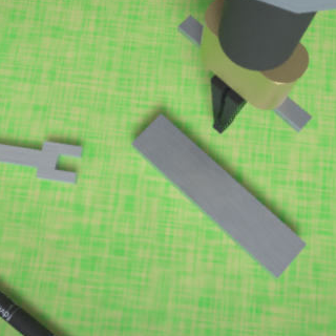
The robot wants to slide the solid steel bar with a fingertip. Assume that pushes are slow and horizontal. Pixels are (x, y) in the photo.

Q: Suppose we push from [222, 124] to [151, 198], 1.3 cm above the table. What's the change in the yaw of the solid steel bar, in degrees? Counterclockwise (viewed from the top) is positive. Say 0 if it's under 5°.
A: 41
